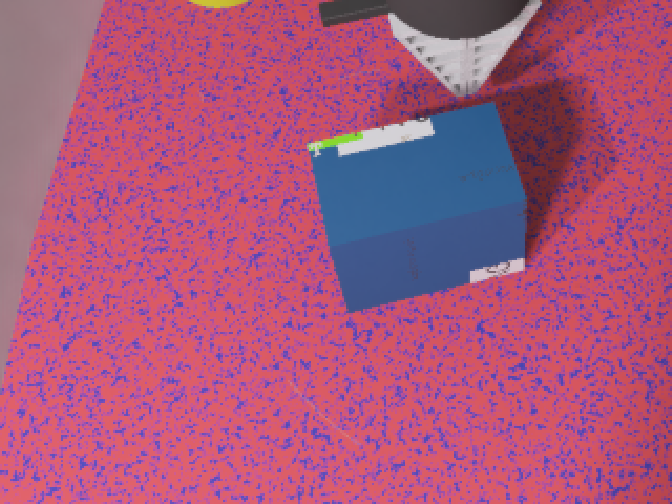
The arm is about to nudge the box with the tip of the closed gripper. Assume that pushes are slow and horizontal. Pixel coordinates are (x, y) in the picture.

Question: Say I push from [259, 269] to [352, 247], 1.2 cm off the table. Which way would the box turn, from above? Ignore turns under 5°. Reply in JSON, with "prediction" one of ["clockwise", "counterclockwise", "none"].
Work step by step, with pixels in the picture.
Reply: In the picture, it goes mostly right.
The center of mass is at [419, 209]. Projected to the push's height, it's at [422, 231].
The push's line passes through the center of mass.
Pushing right, through the center of mass, slides it with almost no turn.
Answer: {"prediction": "none"}
